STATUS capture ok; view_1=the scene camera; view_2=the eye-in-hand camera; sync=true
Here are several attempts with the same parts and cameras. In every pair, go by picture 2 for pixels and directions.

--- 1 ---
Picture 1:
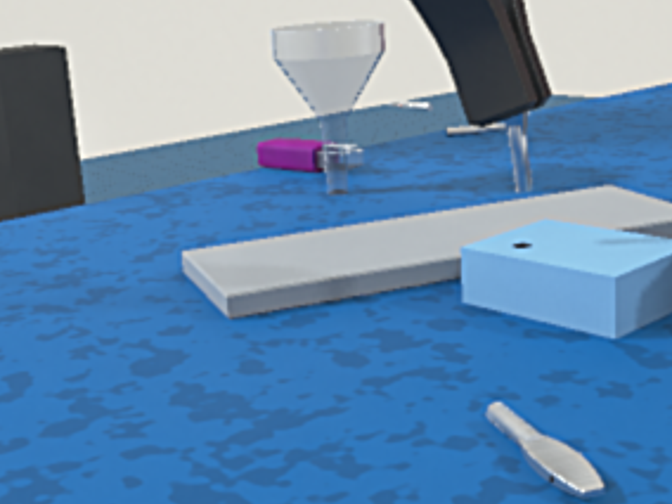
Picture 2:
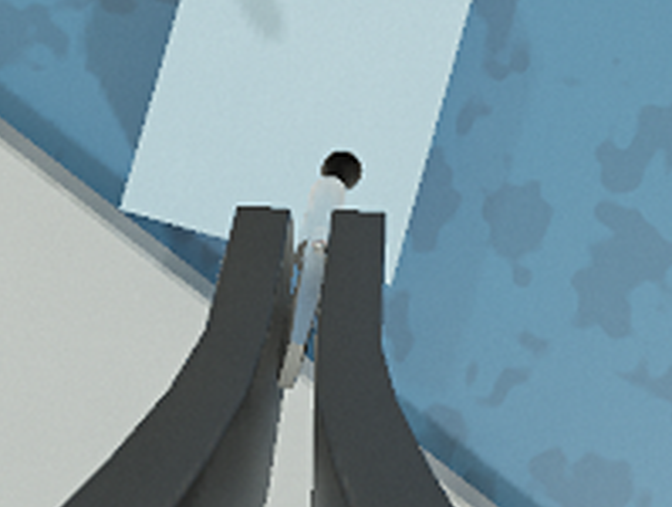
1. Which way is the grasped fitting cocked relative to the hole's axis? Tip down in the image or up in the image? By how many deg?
Up, 7°
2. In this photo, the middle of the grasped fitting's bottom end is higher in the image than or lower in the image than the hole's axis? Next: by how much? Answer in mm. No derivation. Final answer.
Higher, 0.9 mm
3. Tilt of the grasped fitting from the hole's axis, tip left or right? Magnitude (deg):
Right, 1°
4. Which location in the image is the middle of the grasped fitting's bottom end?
(328, 194)
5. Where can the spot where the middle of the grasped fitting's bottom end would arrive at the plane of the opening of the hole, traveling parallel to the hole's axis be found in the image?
(336, 163)
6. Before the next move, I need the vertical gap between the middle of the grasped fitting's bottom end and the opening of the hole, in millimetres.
14.0 mm

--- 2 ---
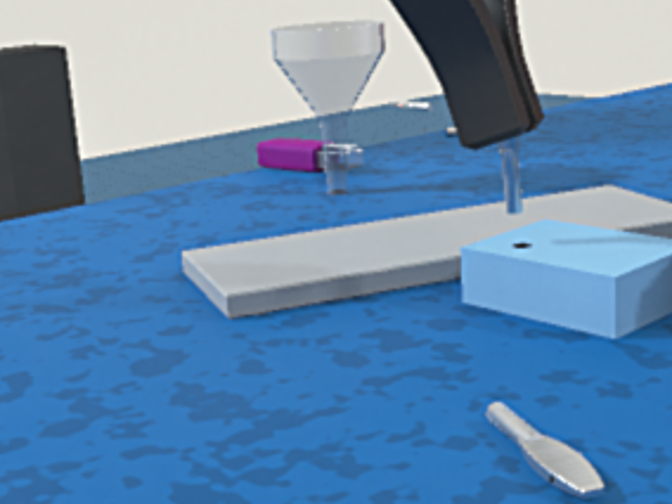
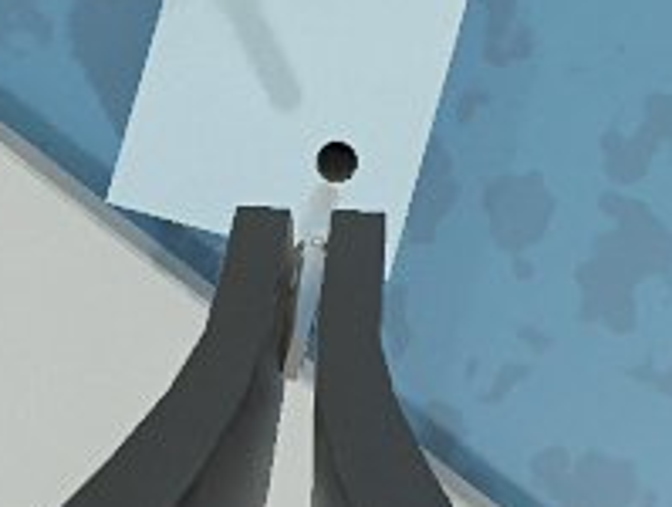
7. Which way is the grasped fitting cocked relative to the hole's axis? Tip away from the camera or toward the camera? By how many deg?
Toward, 3°
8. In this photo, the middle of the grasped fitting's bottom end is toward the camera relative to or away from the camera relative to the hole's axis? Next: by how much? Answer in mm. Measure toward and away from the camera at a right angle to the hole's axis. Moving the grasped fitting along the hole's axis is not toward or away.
Away, 2.4 mm
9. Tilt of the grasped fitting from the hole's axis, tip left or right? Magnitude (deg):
Left, 1°
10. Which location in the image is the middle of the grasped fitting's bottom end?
(322, 199)
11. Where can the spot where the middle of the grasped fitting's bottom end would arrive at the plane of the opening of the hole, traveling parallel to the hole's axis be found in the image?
(327, 180)
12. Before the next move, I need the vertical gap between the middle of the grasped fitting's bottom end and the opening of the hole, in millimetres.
8.2 mm

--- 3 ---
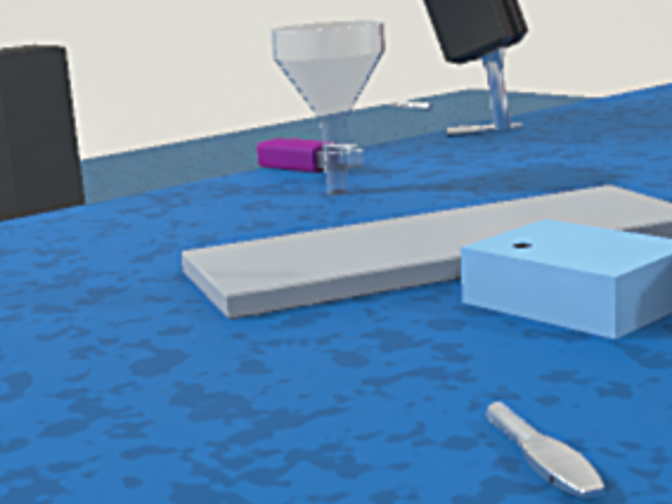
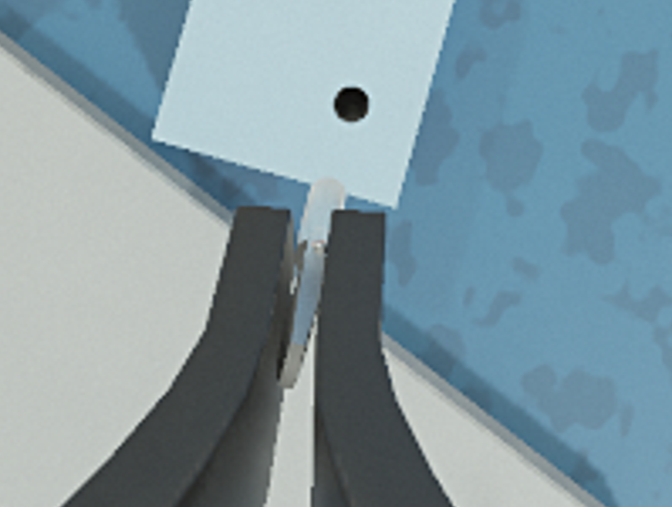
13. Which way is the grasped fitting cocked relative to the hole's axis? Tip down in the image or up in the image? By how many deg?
Up, 7°
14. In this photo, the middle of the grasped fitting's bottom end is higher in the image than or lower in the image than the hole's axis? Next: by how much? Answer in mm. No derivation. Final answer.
Lower, 4.7 mm
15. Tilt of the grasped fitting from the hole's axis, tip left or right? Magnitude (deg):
Right, 1°
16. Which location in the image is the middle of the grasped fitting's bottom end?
(327, 193)
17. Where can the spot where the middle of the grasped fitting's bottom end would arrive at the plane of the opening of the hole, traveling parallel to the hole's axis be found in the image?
(342, 138)
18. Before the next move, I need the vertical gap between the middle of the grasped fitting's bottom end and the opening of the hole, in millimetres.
29.5 mm
